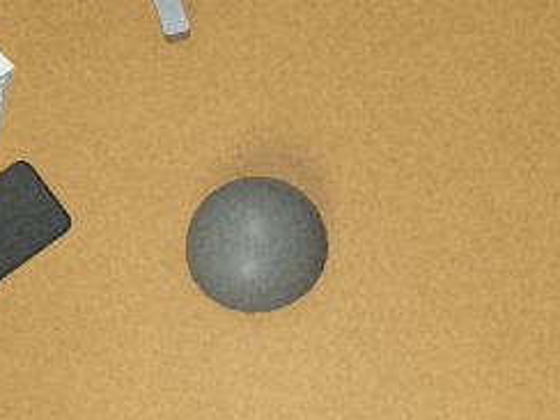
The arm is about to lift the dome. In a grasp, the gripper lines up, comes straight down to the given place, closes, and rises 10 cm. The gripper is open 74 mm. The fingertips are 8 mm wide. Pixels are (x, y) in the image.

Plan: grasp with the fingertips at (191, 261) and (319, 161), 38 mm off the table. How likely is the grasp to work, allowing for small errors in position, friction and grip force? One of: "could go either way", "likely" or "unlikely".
unlikely
